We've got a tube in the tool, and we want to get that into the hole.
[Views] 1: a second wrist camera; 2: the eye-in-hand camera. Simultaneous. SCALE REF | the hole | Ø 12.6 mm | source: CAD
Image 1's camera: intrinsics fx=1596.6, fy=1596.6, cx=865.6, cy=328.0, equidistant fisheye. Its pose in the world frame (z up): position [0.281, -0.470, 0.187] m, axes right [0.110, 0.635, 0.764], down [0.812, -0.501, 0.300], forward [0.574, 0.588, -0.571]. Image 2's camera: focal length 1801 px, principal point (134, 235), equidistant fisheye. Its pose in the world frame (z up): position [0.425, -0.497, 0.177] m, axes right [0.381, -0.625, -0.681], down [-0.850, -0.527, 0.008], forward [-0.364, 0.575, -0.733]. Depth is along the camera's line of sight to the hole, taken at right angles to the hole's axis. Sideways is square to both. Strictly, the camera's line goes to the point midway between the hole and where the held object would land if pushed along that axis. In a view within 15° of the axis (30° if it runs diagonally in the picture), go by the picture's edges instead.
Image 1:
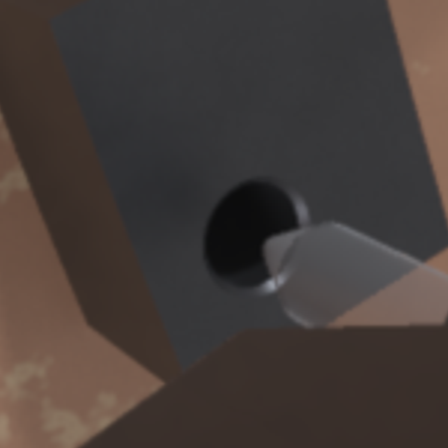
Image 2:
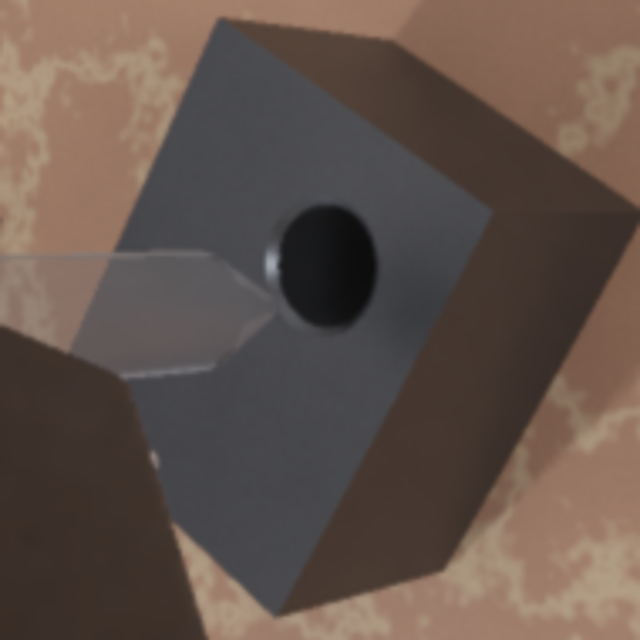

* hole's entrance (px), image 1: (256, 237)
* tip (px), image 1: (274, 249)
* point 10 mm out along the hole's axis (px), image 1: (301, 261)
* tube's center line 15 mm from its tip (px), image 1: (348, 288)
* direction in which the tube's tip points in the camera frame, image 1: [-0.76, -0.30, 0.57]
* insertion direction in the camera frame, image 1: [-0.76, -0.30, 0.57]
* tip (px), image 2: (264, 306)
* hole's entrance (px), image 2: (320, 266)
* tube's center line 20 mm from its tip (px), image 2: (121, 315)
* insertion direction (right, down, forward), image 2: [0.68, -0.01, 0.73]
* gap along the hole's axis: 10 mm
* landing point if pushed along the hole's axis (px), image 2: (325, 303)
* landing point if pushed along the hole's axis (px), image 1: (232, 226)
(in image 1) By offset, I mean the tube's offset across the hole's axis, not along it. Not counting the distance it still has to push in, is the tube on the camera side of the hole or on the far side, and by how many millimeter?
On the camera side, 4 mm.
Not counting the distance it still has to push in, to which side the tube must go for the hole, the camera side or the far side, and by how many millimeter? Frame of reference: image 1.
To the far side, 4 mm.
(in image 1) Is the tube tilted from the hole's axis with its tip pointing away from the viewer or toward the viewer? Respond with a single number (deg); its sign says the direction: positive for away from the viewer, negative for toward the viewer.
0
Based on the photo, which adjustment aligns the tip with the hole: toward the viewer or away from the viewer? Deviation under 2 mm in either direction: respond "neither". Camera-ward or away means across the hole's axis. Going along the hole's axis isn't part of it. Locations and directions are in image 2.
neither
